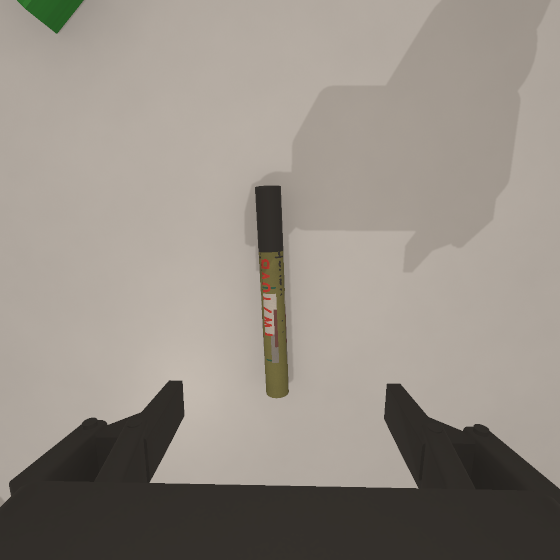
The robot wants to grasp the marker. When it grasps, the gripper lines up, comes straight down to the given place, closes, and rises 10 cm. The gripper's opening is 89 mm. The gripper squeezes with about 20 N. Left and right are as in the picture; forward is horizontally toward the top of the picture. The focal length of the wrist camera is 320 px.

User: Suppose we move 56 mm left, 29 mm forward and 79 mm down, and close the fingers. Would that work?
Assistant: No.

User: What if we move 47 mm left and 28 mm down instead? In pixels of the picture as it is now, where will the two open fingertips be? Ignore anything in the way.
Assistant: [113, 368] and [280, 370]

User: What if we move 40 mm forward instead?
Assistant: [177, 311] and [391, 313]

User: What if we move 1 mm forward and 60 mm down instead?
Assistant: [213, 344] and [355, 345]

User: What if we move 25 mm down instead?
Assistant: [198, 371] and [370, 374]

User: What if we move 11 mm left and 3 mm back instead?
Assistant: [159, 403] and [359, 406]

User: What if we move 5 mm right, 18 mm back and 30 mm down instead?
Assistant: [212, 396] and [376, 399]

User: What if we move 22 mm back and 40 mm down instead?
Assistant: [207, 395] and [361, 397]
